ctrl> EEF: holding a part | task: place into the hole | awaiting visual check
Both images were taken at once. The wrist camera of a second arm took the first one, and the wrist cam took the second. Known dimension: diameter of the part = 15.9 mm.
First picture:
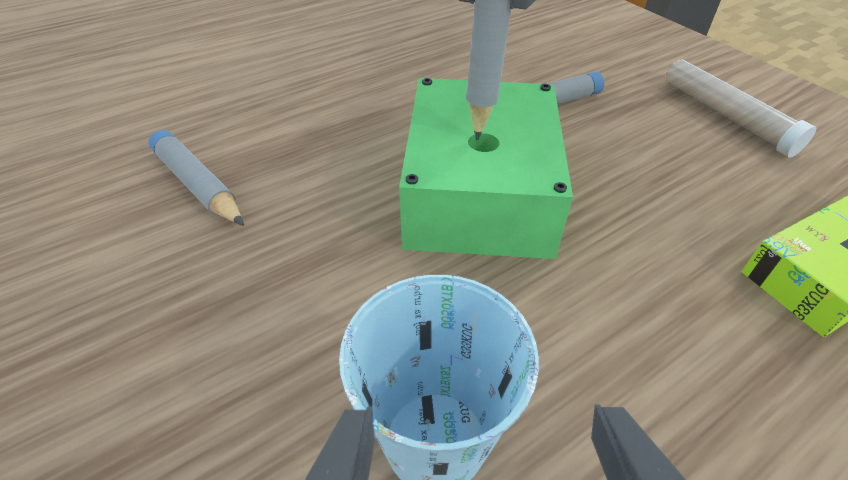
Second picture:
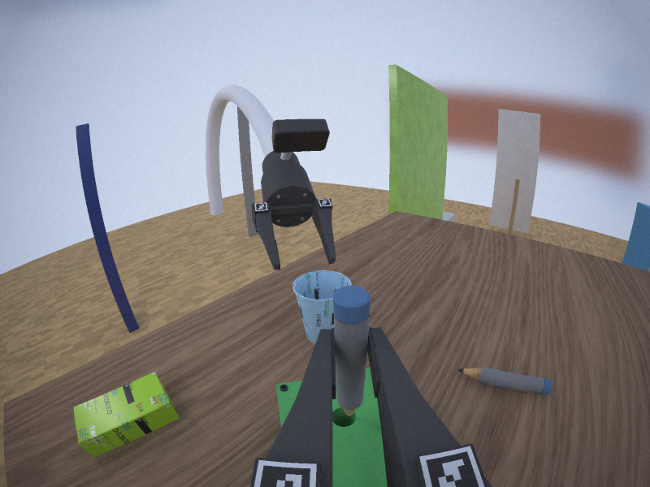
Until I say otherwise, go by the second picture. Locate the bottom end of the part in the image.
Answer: (349, 417)
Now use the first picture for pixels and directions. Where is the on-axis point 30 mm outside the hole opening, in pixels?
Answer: (488, 90)
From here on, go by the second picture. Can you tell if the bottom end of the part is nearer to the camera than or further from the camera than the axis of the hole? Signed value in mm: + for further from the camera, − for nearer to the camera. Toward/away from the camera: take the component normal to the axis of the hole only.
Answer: 0
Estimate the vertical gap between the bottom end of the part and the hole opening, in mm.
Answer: 1
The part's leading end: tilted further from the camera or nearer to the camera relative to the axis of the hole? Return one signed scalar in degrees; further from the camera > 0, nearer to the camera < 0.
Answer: +3
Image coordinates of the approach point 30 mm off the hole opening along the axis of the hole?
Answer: (344, 391)
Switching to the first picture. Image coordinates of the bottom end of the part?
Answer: (477, 139)
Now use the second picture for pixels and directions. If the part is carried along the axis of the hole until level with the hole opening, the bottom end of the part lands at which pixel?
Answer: (349, 417)
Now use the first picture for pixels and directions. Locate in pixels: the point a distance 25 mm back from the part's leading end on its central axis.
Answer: (482, 95)
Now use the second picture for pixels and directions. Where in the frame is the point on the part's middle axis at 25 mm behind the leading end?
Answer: (350, 397)
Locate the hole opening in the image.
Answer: (343, 416)
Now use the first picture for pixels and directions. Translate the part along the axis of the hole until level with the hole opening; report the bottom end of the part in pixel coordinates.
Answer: (477, 140)
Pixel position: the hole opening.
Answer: (483, 142)
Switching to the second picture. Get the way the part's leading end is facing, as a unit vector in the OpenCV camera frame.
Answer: [0.05, 0.91, 0.41]
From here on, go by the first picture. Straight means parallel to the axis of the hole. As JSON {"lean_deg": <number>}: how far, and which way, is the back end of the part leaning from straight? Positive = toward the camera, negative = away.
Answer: {"lean_deg": -2}
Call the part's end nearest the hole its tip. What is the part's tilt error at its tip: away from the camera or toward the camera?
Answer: The tip is off by 2° toward the camera.
